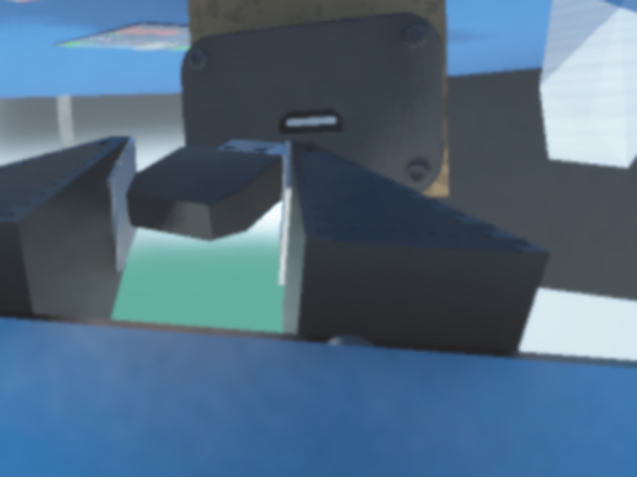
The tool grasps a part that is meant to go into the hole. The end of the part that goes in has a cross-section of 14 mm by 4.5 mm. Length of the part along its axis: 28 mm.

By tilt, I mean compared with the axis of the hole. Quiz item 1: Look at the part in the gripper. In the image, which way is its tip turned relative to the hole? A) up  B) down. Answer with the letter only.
A

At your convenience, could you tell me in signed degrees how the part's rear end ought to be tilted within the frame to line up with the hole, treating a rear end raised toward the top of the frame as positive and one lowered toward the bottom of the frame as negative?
+16°

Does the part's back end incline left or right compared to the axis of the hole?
left

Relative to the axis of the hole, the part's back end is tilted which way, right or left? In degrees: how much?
left, 14°

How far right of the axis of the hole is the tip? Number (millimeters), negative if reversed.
-2.9

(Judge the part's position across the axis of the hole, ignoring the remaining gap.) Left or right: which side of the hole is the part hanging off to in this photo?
left

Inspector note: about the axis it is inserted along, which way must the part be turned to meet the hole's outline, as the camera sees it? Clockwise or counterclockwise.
counterclockwise

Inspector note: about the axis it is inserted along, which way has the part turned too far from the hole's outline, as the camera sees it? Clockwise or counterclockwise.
clockwise

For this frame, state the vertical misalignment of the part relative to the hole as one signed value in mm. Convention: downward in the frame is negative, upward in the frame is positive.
-4.5 mm

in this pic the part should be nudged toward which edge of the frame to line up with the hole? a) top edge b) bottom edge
a

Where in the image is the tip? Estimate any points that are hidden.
(257, 152)

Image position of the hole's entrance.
(310, 121)

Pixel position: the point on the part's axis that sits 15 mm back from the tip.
(214, 183)

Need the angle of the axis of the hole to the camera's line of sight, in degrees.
10°

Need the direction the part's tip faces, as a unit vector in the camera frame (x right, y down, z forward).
[0.58, -0.40, 0.71]

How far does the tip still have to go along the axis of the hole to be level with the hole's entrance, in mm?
Hard to tell when looking along the axis: probably 32 to 47 mm. A look from the side would help.

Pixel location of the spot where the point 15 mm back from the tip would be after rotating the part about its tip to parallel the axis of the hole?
(233, 159)

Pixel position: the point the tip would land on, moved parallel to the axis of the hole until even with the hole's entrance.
(297, 140)
